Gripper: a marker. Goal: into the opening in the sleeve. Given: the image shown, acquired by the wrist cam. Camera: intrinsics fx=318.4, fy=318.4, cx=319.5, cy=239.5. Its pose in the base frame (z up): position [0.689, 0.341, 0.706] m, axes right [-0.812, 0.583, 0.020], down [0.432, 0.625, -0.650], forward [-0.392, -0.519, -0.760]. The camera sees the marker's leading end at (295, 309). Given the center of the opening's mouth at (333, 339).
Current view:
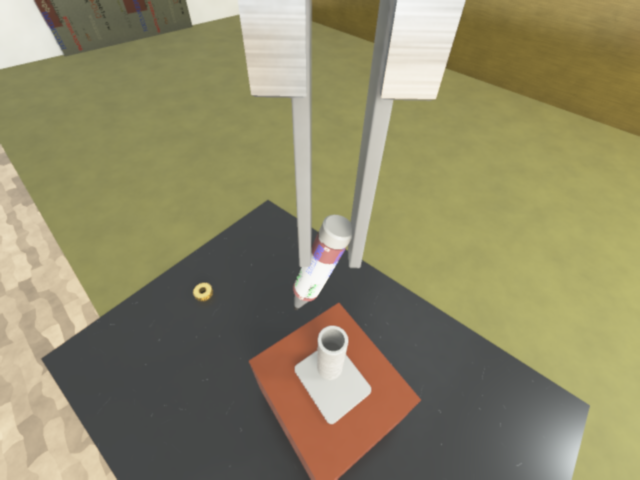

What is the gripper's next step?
Tilt the marker's back end 16 degrees left, pivoting on its leading end. Move the marker 29 mm right and 9 mm to the far side. Then push it straight in.
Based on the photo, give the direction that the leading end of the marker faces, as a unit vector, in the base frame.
[0.21, -0.18, -0.96]
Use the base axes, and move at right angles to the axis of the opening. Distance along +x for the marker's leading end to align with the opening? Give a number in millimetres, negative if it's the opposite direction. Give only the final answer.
-29
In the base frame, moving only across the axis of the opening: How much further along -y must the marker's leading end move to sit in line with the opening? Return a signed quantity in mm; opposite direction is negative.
-10
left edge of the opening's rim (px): (321, 339)
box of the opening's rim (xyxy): [321, 328, 345, 351]
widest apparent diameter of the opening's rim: 24 px
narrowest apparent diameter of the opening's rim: 23 px
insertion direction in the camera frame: [-0.02, 0.65, 0.76]
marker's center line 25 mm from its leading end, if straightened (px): (293, 289)
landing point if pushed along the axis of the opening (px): (298, 348)
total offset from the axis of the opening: 30 mm
